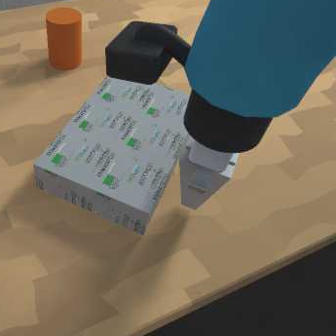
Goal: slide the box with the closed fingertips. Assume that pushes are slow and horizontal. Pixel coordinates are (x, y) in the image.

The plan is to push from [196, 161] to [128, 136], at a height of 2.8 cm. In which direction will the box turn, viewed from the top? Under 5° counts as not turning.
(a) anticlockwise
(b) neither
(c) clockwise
b
